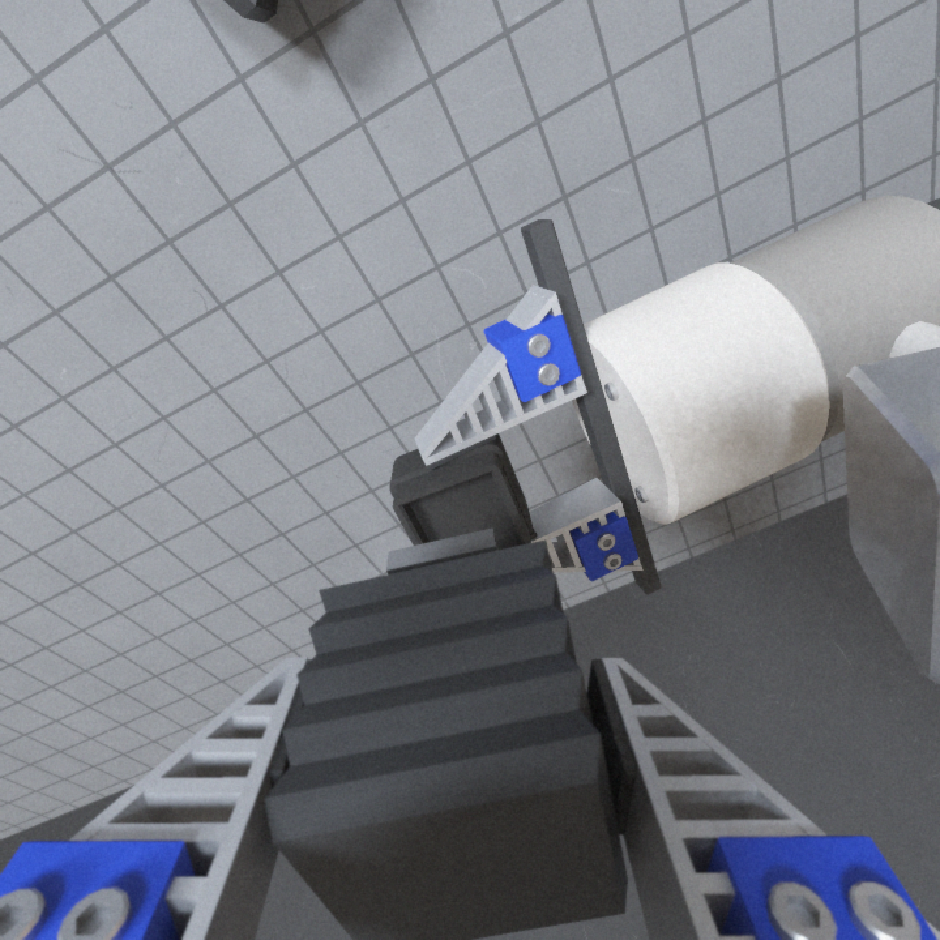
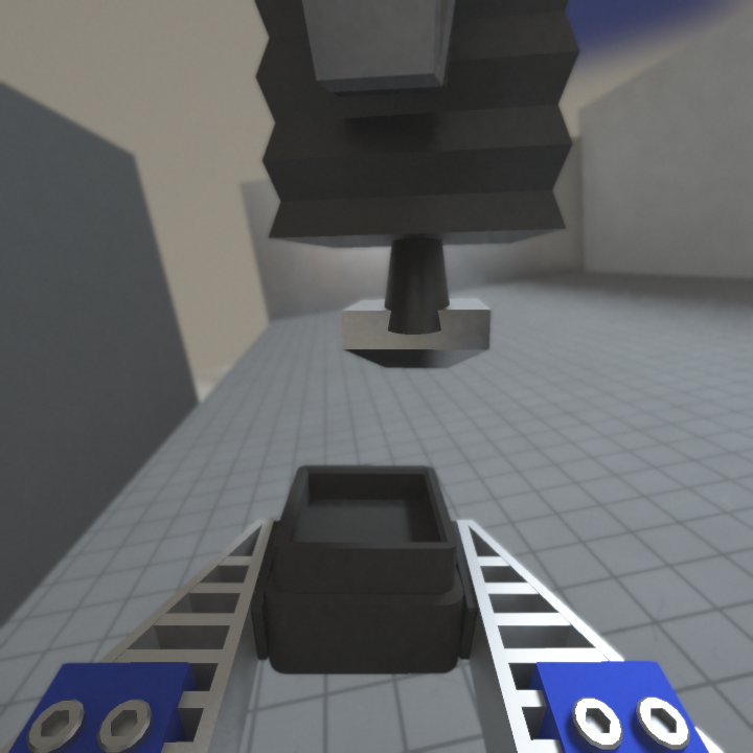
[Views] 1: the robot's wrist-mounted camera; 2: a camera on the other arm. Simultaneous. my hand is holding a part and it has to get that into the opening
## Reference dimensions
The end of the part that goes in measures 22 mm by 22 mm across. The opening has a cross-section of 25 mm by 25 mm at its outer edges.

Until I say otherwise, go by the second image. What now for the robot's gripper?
Swing the part's back end 2° right, pivoting on its tip. Roll it 8° counterclockwise, as seen from its back end. Shift the part 0.9 cm left. Then slide it straight in.
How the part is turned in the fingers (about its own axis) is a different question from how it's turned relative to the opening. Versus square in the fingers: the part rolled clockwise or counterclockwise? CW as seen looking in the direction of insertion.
Counterclockwise
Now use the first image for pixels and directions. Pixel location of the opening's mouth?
x=464, y=527
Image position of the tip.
x=453, y=566
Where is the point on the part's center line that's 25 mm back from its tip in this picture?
x=456, y=656
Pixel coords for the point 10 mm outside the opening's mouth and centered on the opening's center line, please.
x=465, y=549
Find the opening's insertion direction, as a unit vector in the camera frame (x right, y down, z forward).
[-0.04, -0.47, 0.88]
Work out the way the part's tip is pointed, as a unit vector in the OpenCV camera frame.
[-0.05, -0.51, 0.86]
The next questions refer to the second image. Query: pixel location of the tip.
x=417, y=362
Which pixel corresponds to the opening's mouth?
x=365, y=499
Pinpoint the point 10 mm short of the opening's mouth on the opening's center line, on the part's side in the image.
x=366, y=450
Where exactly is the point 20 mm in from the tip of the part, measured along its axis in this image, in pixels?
x=417, y=243
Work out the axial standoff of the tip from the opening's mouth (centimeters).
2.7
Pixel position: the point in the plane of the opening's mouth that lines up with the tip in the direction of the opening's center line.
x=411, y=499
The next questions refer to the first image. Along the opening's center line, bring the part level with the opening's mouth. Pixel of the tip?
x=451, y=502
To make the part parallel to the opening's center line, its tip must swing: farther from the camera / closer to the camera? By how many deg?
2° farther
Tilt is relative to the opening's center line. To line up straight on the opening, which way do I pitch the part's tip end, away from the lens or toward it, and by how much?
Away from the lens, 2°
